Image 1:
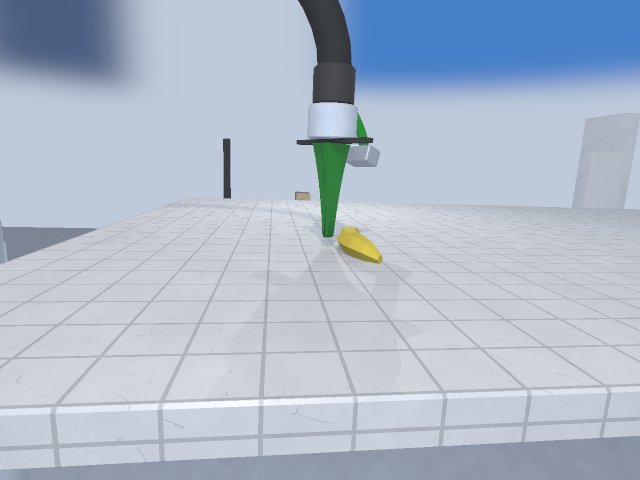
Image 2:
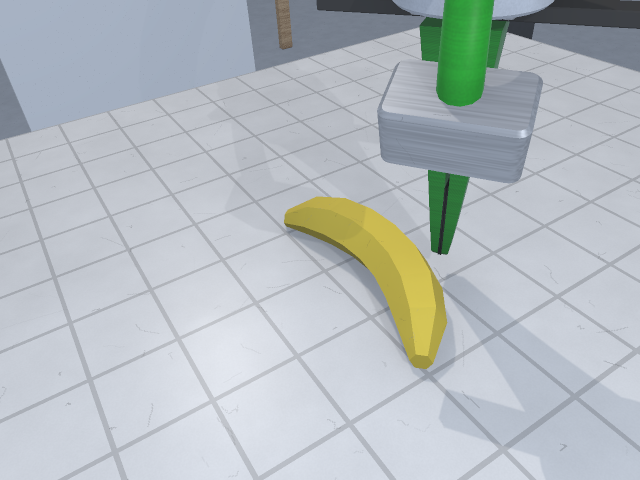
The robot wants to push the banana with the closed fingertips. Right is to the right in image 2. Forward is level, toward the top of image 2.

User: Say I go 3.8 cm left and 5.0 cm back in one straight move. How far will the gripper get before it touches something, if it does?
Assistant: About 0.7 cm
